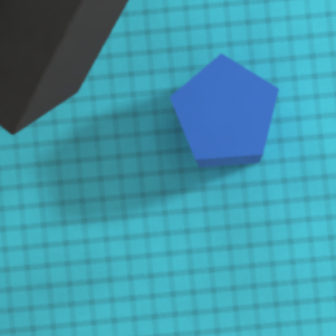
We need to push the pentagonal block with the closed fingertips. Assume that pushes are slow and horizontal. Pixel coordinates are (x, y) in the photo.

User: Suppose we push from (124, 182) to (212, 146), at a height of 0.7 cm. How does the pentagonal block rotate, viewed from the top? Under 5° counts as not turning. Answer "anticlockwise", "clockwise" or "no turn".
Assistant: anticlockwise
